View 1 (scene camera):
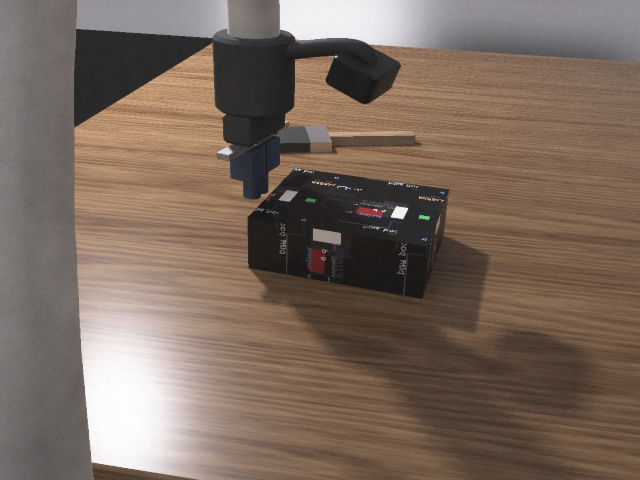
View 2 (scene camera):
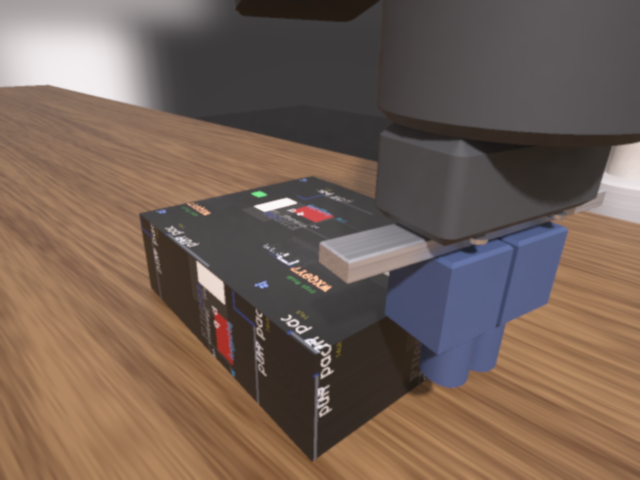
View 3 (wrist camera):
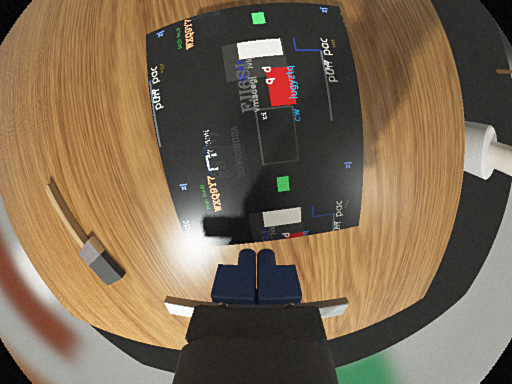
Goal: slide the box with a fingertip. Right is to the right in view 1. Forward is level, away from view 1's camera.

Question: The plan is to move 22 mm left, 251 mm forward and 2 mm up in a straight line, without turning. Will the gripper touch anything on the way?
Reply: No.
